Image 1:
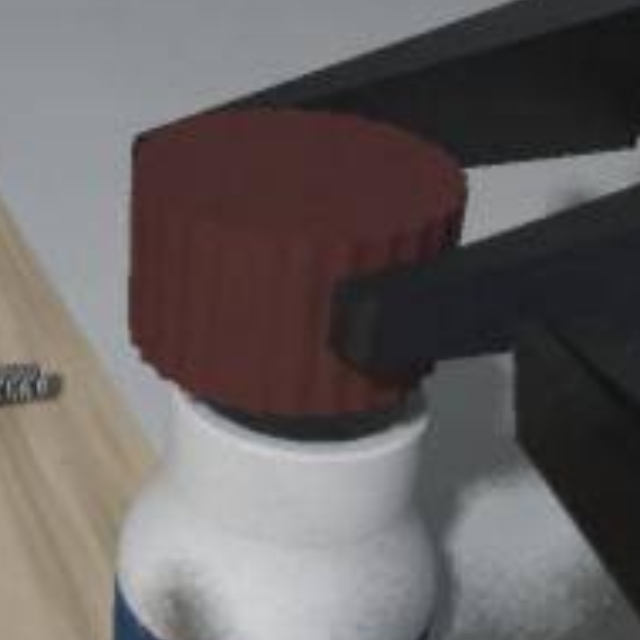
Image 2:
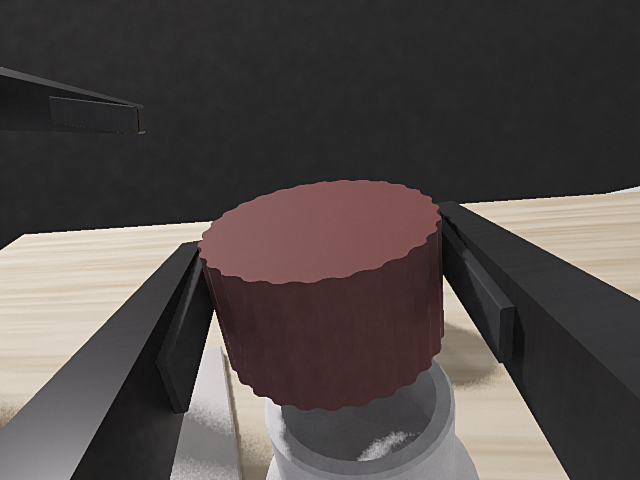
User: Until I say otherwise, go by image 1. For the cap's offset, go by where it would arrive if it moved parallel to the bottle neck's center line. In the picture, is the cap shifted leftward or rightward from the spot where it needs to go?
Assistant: It's shifted leftward.
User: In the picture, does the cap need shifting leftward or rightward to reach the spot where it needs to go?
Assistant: It needs shifting rightward.
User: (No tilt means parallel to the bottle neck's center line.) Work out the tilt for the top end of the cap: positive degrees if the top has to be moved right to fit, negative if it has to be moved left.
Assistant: +2°
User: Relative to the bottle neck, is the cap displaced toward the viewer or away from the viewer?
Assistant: Toward the viewer
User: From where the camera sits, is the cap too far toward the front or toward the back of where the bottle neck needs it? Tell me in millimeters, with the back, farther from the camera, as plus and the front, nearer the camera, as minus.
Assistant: -6.2 mm
